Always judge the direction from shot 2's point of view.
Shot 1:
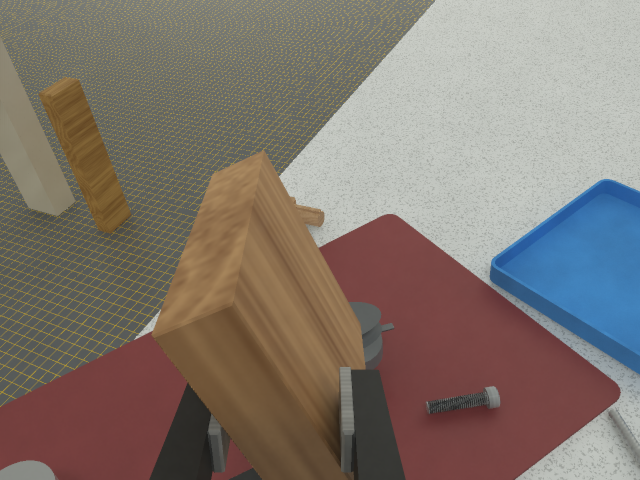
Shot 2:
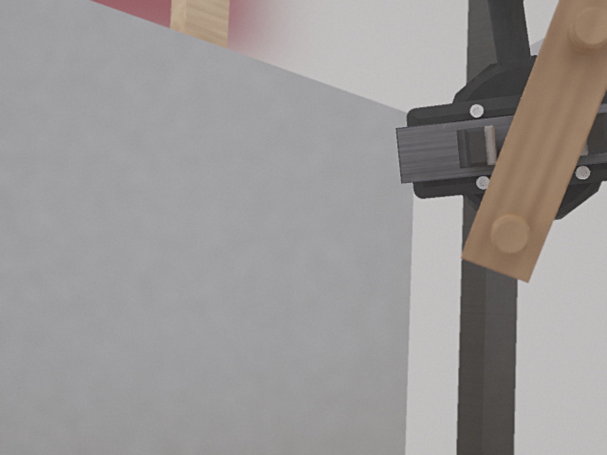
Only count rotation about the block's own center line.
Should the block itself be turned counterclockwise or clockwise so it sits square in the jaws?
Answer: counterclockwise
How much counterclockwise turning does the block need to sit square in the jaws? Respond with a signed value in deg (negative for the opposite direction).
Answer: 26
